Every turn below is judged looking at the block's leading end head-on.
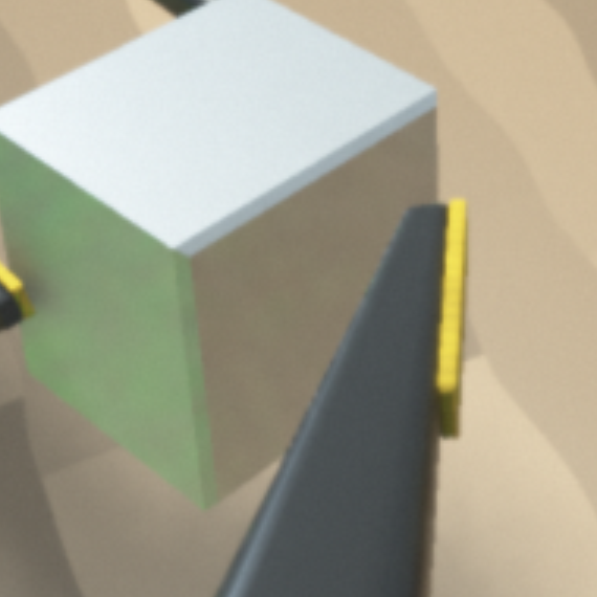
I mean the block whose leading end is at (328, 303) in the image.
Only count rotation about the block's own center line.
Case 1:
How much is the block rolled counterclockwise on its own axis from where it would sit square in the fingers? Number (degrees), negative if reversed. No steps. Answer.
-12
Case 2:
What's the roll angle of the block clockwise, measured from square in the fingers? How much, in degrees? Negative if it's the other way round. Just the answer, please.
12
